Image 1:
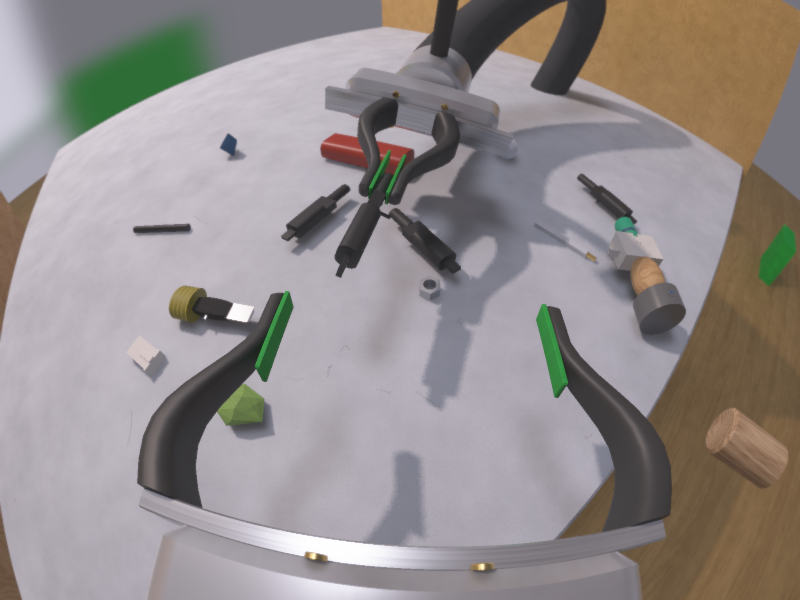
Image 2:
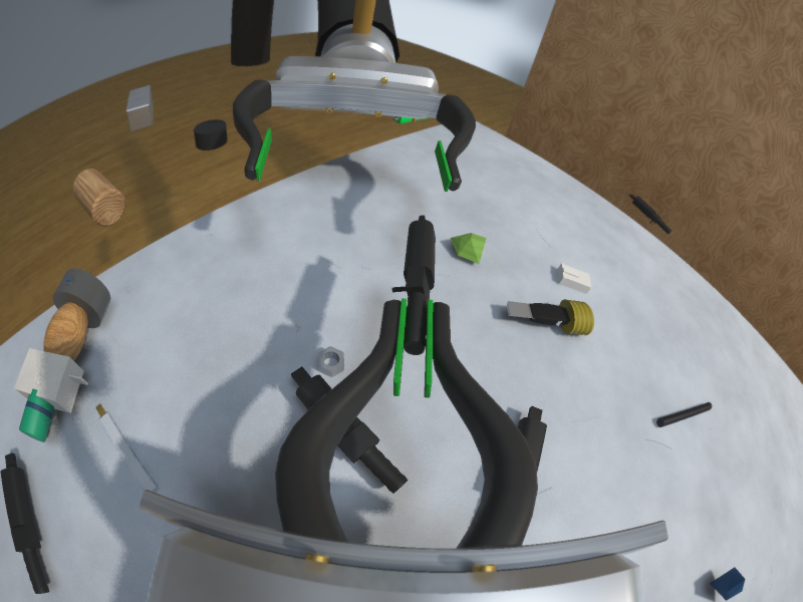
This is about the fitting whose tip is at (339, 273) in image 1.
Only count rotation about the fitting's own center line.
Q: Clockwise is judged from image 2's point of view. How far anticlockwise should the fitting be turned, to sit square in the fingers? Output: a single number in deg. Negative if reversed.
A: -12
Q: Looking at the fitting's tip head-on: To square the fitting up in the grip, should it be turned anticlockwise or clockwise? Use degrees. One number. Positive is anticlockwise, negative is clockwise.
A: 12
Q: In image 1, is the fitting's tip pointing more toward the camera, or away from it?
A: Toward
